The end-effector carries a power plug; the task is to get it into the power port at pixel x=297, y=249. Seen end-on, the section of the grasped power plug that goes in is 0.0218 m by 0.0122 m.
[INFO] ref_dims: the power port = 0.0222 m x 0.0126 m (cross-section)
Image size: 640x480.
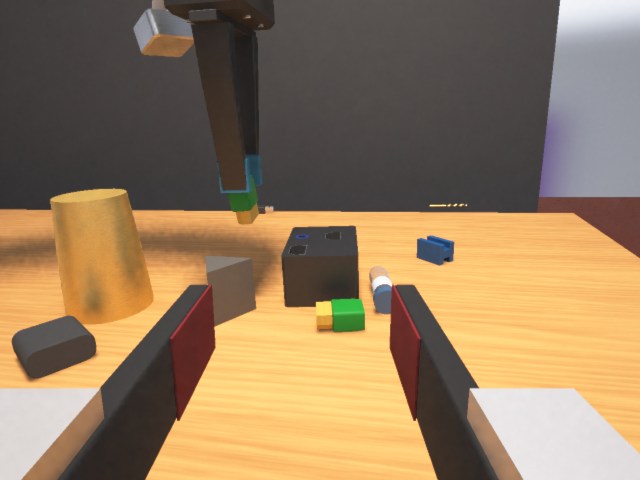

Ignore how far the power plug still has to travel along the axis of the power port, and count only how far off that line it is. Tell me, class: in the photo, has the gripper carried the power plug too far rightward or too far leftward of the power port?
It has carried it too far leftward.
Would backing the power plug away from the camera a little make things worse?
Yes
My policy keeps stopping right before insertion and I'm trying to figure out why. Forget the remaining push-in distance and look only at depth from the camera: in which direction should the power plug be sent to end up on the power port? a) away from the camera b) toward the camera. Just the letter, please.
b
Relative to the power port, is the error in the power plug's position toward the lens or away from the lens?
Away from the lens
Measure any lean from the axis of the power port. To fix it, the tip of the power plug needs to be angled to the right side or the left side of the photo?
It needs to be angled to the left side.
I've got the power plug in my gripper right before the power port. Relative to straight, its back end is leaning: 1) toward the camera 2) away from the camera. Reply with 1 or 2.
1
